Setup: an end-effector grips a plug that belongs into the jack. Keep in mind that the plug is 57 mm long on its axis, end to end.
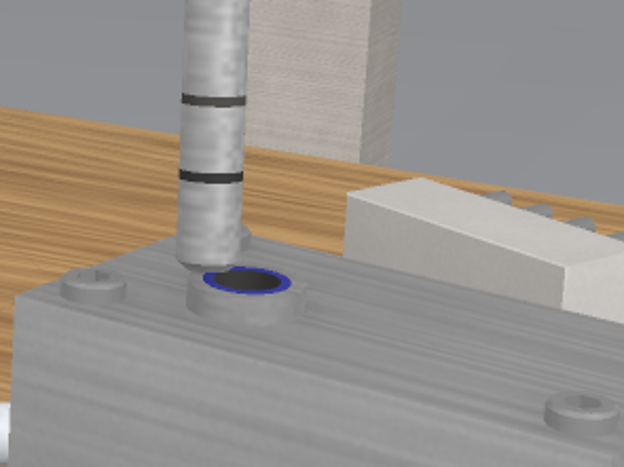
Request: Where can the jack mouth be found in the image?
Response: [247, 280]
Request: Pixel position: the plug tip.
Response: [207, 268]
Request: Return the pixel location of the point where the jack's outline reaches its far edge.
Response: [247, 270]
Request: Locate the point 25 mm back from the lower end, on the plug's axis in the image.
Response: [217, 16]
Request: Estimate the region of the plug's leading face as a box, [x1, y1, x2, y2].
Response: [185, 264, 229, 272]
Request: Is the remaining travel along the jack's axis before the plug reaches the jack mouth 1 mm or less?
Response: yes
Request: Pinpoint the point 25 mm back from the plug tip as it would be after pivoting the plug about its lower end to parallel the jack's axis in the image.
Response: [222, 21]
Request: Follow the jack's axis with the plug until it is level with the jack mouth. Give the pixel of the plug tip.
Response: [207, 272]
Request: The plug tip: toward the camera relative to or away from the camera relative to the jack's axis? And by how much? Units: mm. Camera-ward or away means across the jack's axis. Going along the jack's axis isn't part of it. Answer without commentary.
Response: away, 1.8 mm
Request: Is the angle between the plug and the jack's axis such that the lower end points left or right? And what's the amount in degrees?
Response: right, 1 degree
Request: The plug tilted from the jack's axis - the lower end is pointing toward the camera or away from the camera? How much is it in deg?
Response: toward, 7 degrees
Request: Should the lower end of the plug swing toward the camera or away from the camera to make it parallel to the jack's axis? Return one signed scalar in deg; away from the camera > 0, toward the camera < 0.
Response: 7
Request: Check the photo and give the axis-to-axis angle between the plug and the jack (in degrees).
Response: 7 degrees
